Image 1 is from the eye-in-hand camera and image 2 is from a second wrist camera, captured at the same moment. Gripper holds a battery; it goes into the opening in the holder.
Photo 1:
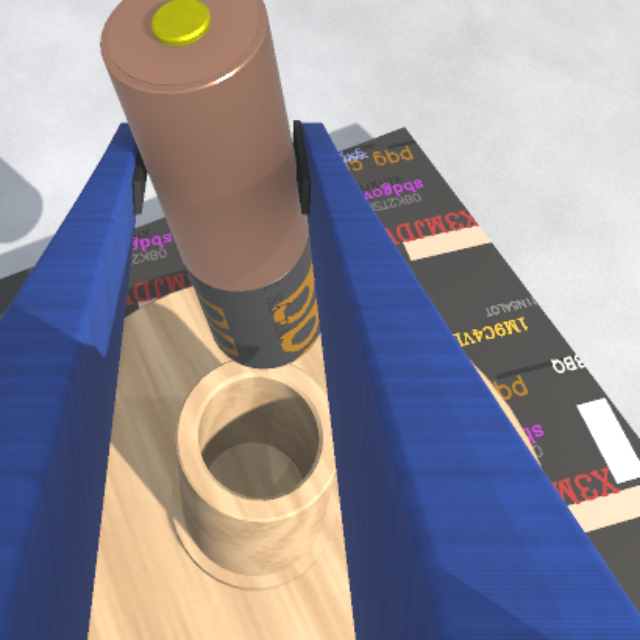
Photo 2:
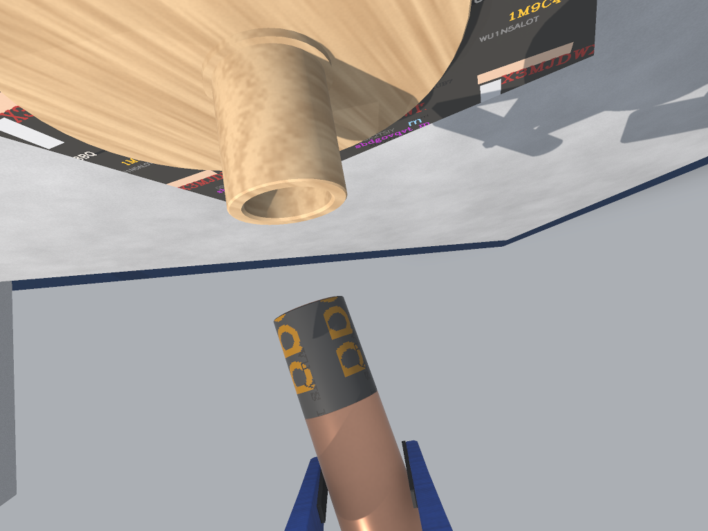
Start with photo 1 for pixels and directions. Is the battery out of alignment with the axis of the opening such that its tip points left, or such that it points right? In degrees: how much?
right, 10°
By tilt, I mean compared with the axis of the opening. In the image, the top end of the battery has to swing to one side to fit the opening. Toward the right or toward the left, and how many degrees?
Toward the right, 10°
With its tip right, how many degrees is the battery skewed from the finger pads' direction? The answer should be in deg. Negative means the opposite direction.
10
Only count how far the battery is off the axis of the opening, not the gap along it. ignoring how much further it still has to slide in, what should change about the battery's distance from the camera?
make it closer
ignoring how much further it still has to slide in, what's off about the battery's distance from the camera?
it's too far
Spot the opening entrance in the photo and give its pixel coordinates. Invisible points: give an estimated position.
(258, 433)
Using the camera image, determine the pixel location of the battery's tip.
(266, 315)
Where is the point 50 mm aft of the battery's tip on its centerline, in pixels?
(208, 115)
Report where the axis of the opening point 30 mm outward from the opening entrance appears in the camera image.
(264, 354)
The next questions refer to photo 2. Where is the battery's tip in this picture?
(308, 308)
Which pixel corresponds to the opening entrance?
(289, 205)
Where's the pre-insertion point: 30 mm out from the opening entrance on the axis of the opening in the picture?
(308, 332)
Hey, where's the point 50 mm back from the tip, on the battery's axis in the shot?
(380, 516)
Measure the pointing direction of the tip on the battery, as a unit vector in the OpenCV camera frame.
[-0.34, -0.92, 0.19]
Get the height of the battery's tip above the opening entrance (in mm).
24 mm
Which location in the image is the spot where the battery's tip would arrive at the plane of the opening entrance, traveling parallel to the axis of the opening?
(294, 218)
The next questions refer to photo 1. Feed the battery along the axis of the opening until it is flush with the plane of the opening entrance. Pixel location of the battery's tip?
(261, 379)
